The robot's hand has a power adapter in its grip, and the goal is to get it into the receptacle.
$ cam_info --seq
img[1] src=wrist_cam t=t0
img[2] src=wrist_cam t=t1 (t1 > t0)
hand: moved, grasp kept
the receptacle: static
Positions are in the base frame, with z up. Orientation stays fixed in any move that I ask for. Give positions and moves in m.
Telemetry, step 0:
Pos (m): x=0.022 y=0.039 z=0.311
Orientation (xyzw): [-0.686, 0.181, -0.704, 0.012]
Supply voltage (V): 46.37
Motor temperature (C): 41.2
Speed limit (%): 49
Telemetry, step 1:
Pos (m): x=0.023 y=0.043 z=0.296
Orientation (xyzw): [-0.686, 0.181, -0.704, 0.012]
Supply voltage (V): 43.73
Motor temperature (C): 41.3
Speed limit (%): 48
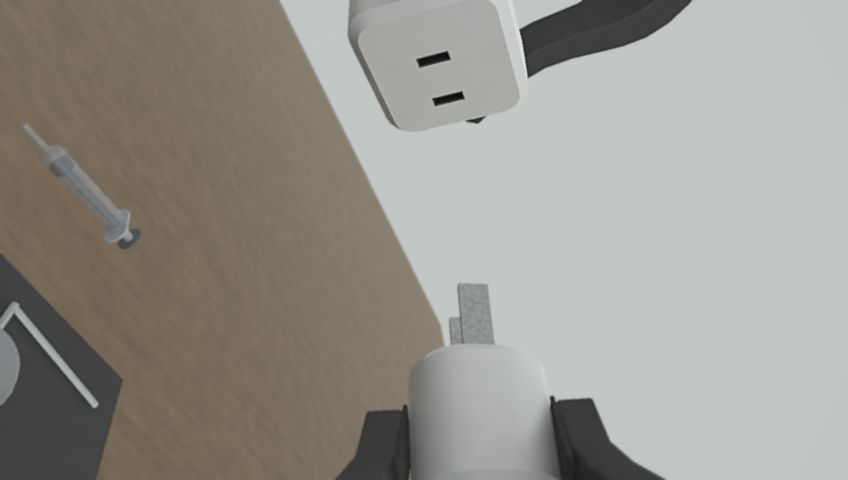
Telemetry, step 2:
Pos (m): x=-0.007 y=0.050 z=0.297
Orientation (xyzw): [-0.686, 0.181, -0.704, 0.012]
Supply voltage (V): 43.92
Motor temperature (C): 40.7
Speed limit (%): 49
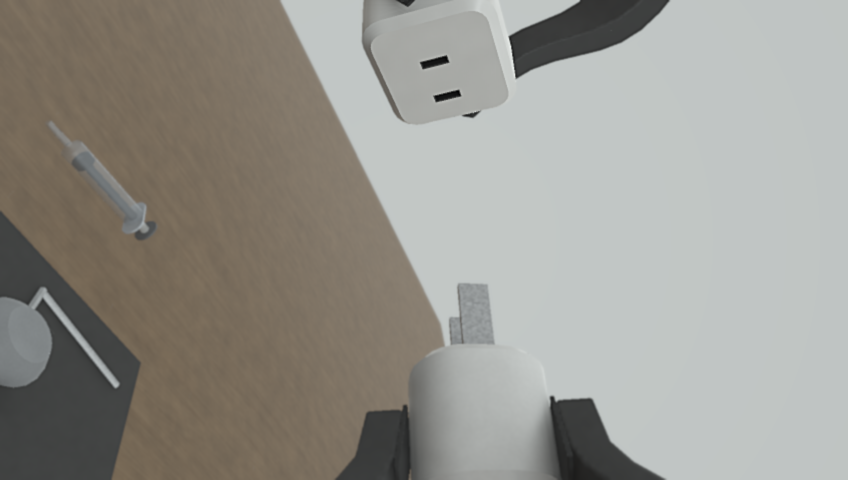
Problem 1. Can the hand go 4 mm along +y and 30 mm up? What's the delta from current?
x=0.000 y=0.004 z=0.030

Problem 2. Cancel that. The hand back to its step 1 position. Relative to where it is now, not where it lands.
x=0.030 y=-0.007 z=-0.001
